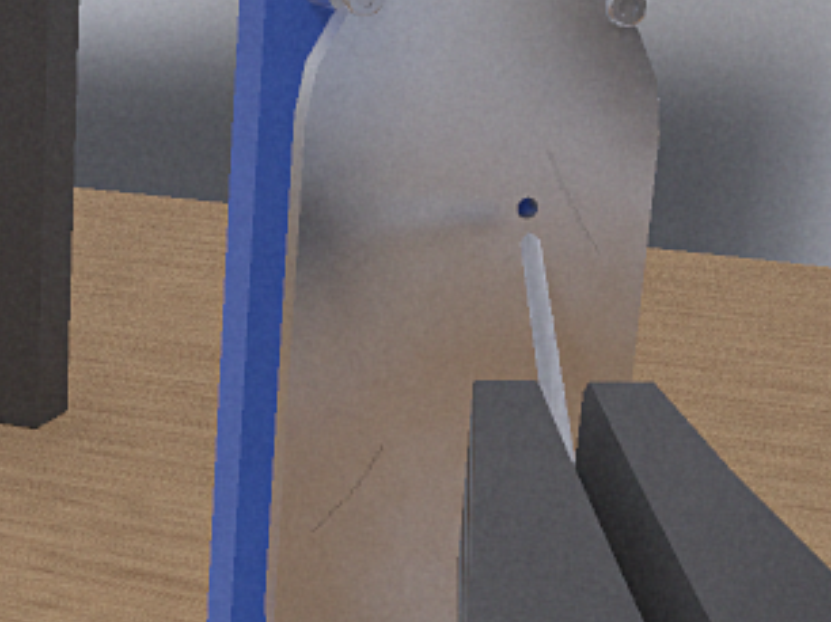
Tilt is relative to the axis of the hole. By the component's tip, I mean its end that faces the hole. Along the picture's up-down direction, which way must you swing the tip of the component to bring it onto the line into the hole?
Downward
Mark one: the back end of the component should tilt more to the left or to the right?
right
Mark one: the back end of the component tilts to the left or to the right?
left
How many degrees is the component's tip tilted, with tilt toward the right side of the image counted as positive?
12°
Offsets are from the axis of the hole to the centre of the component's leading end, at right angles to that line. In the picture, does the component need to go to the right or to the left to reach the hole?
It needs to go to the right.
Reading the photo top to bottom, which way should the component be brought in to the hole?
Toward the top
